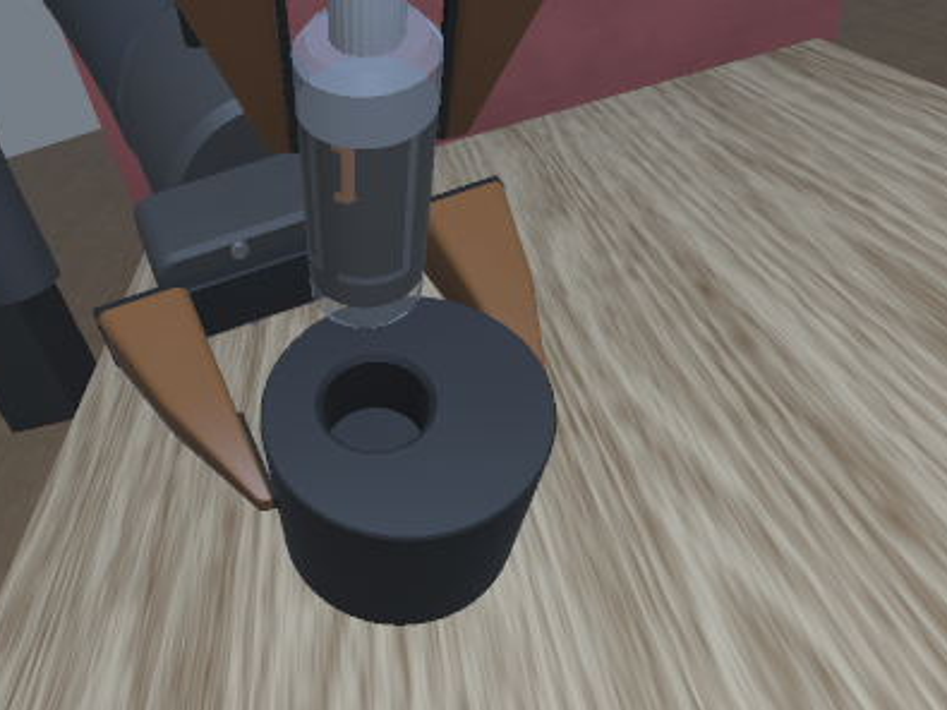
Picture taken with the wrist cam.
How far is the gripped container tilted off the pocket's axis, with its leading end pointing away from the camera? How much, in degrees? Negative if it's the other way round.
-1.2
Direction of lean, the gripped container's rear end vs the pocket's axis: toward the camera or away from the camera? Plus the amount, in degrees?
Away, 1.2 degrees
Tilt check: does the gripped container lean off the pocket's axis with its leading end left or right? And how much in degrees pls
Left, 0.2 degrees
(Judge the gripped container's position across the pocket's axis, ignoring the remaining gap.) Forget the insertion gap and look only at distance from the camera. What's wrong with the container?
Too far from the camera.
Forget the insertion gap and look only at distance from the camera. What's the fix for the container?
Move it toward the camera.
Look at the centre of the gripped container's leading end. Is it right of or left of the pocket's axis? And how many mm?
Left, 2.0 mm
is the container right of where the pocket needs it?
no
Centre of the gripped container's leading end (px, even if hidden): [366, 293]
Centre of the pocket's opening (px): [375, 401]
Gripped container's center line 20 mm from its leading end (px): [366, 205]
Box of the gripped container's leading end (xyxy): [322, 260, 411, 327]
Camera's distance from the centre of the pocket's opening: 17.0 cm
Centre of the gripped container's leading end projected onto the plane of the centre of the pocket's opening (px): [366, 367]
